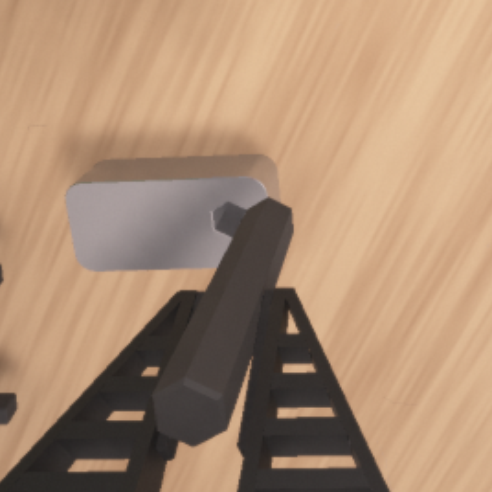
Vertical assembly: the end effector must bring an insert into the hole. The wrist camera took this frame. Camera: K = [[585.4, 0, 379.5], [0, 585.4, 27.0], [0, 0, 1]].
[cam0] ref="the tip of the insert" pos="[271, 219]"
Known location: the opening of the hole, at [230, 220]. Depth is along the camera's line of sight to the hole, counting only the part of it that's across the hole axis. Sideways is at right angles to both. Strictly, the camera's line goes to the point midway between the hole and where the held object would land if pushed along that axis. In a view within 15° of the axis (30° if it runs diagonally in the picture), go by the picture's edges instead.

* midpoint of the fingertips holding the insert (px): [238, 295]
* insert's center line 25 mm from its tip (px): [245, 281]
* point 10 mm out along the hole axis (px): [221, 237]
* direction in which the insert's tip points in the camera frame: [0.04, -0.21, 0.98]
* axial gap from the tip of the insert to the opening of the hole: 42.8 mm
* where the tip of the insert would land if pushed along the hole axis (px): [298, 148]

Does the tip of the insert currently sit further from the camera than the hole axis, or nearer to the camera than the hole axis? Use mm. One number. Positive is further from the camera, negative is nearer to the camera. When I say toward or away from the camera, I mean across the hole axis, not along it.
-33.9

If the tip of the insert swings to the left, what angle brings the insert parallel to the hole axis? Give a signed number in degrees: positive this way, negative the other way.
1

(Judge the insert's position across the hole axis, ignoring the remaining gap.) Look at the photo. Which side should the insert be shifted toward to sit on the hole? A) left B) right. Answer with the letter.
A
